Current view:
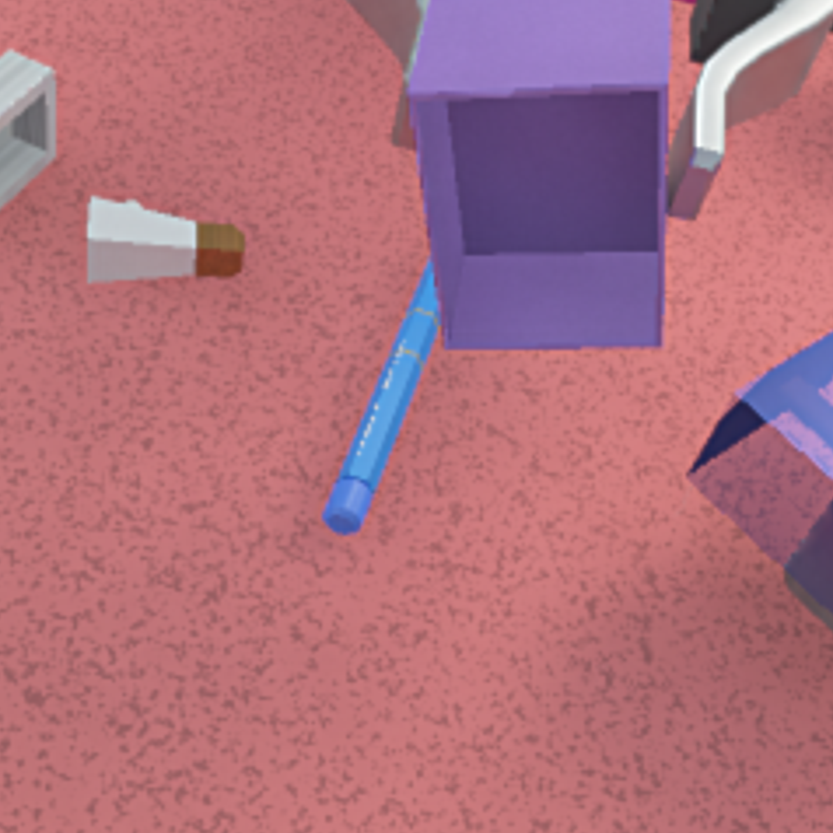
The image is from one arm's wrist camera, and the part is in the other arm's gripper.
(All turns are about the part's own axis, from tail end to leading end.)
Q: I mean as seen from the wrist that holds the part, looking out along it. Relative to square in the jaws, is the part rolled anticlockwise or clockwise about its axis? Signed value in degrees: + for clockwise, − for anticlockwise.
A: 18
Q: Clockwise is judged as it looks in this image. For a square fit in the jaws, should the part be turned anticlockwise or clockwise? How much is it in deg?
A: Clockwise, 18 deg
